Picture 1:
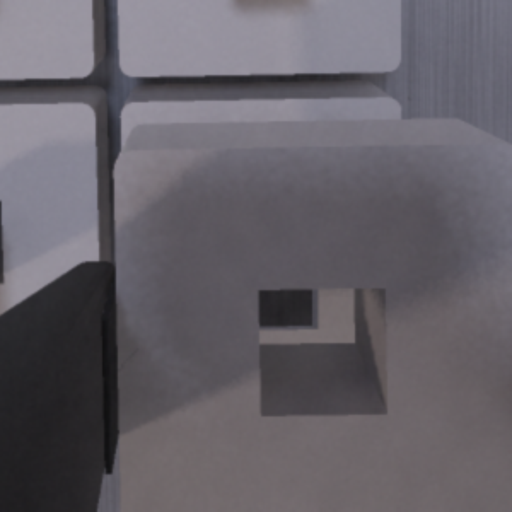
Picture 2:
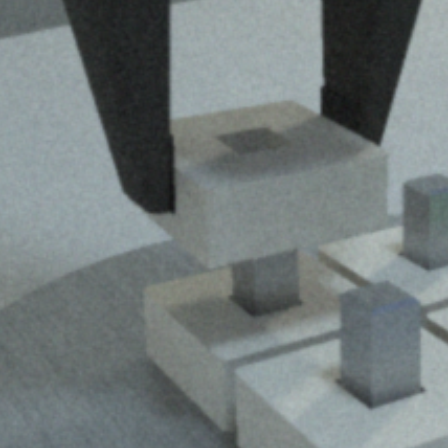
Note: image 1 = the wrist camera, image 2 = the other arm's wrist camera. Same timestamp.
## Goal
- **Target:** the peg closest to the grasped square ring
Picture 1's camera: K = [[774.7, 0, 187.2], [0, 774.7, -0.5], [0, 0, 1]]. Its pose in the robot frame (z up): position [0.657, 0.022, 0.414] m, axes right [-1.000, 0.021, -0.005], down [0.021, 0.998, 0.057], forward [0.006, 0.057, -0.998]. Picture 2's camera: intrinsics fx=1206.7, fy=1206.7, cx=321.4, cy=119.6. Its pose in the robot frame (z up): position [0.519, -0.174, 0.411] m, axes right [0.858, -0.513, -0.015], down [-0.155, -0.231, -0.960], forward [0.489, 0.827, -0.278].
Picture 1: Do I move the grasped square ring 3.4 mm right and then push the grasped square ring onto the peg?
Not yet. That move goes the wrong way. Tilt the grasped square ring's rear end 3° farther from the camera, pivoting on its leading end. Move the grasped square ring 3.4 mm left. Then slide it straight on.

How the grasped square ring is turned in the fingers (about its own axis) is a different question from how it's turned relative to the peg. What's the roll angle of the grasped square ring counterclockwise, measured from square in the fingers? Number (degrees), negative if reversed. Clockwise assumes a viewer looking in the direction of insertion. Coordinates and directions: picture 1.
0
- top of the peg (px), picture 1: [276, 291]
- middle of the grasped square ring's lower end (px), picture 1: [301, 291]
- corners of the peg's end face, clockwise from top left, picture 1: [240, 257], [311, 256], [312, 325], [241, 327]
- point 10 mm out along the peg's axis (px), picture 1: [284, 325]
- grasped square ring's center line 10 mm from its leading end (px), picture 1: [312, 321]
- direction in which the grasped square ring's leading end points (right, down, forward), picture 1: [0.01, -0.01, 1.00]
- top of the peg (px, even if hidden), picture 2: [263, 219]
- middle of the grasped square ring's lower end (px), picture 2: [254, 212]
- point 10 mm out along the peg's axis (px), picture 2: [262, 180]
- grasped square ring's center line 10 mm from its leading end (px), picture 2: [254, 173]
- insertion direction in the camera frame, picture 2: [0.02, 0.96, 0.28]
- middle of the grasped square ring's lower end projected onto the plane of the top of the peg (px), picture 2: [254, 224]
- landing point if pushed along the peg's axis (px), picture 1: [298, 281]

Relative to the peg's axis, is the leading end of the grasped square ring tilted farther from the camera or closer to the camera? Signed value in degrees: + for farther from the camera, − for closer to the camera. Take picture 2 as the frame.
+2

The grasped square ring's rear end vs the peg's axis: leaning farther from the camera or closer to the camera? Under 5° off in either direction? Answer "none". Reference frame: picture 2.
none
